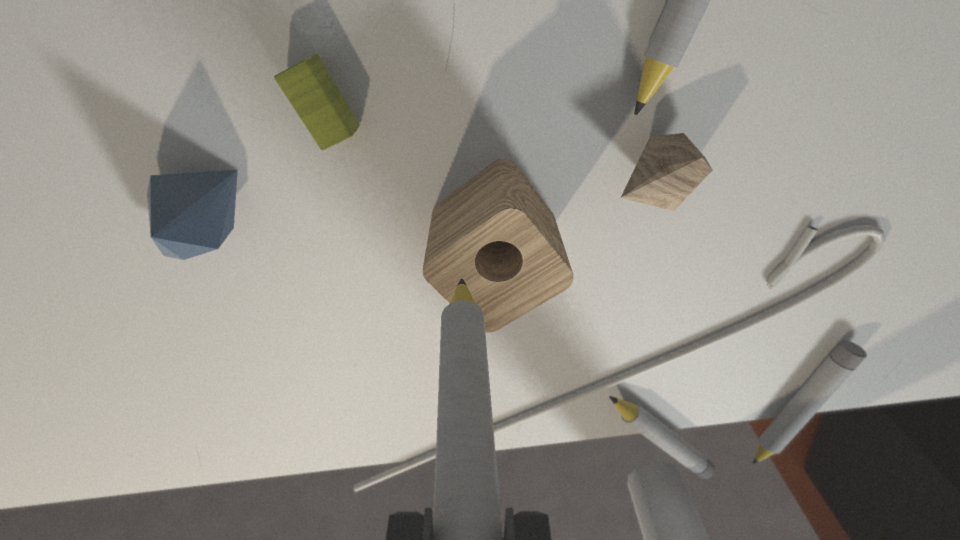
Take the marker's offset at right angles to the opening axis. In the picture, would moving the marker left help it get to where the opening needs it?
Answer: No
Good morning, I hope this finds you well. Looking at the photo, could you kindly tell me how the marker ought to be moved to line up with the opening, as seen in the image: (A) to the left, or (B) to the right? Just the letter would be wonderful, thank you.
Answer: B
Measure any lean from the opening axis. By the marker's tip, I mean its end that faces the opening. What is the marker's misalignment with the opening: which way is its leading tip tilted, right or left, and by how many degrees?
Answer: Left, 2 degrees
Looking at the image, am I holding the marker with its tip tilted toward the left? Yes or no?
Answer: Yes
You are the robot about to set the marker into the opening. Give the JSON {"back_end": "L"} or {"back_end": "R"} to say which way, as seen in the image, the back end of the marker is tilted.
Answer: {"back_end": "R"}
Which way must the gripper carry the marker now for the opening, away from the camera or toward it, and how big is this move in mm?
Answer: Away from the camera, 1 mm.
